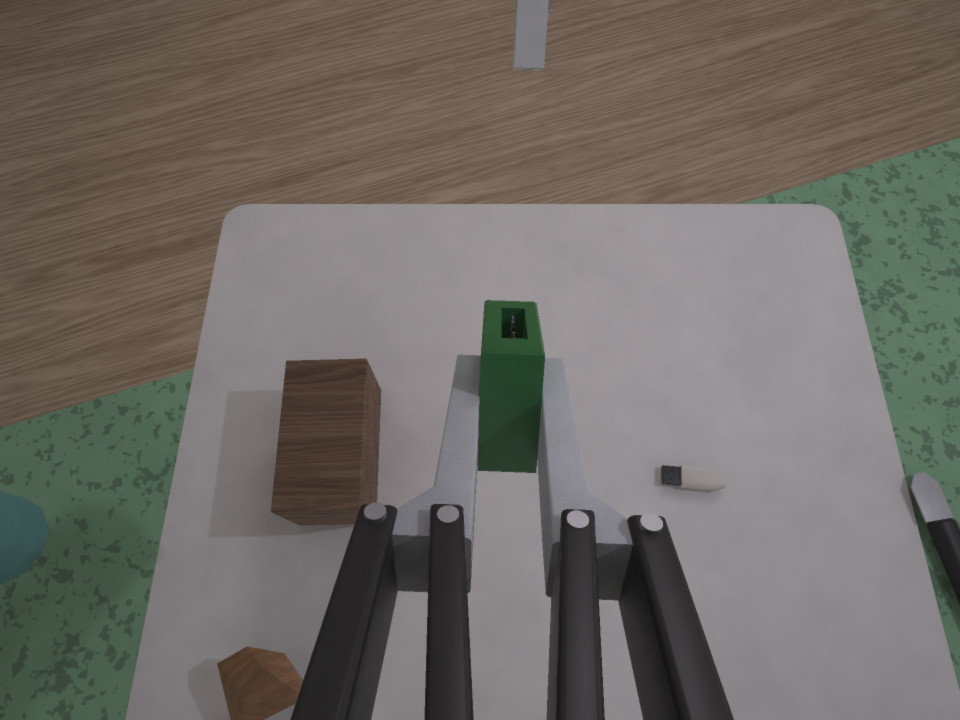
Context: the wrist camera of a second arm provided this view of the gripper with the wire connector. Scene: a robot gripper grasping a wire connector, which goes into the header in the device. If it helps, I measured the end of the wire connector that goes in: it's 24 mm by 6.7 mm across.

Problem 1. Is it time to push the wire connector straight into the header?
Yes. It's lined up and straight, so guide it straight in.

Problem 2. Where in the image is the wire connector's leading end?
(527, 69)

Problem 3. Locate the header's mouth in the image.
(513, 322)

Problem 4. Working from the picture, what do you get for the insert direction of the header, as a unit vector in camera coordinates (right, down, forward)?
[-0.03, 0.91, 0.41]

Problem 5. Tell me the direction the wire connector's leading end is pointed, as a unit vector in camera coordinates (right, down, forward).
[-0.03, 0.91, 0.41]

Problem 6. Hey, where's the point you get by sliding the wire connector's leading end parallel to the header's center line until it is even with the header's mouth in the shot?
(513, 322)

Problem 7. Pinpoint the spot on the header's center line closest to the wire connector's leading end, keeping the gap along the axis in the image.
(527, 69)

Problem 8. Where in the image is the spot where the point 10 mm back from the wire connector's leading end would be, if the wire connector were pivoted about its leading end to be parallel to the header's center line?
(529, 23)
